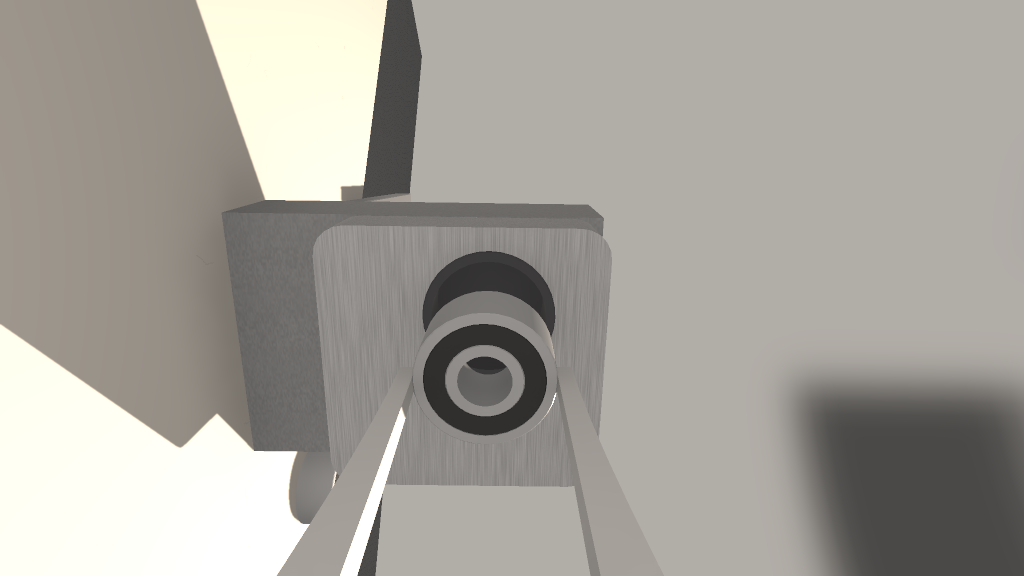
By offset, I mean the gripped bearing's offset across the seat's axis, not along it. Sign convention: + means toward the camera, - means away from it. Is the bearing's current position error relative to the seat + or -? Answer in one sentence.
The error is -.

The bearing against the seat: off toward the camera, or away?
away
